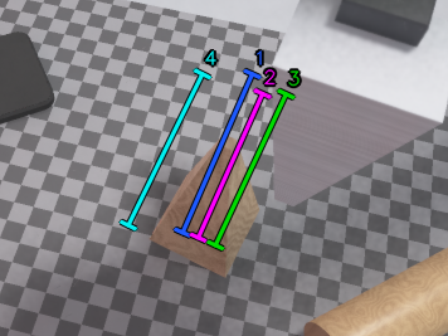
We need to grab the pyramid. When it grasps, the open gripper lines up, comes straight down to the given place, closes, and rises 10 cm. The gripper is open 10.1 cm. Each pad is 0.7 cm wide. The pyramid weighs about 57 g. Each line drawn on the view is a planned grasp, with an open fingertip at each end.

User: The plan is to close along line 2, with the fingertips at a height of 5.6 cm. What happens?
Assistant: It's held firmly, and lifts cleanly.
